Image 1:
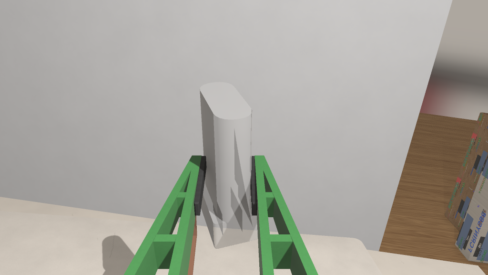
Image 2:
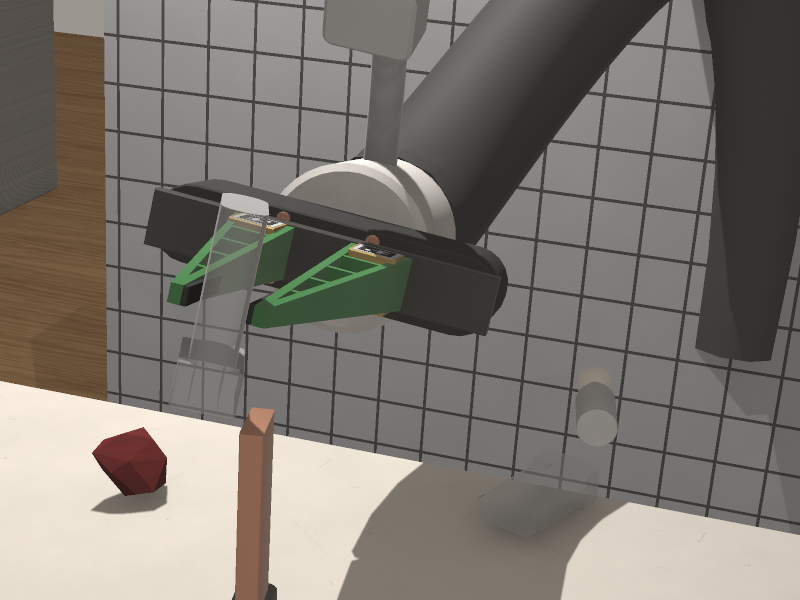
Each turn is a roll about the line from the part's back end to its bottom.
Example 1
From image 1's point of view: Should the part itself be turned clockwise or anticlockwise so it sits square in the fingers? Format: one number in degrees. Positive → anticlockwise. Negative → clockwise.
-18
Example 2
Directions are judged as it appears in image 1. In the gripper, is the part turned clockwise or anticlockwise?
Anticlockwise
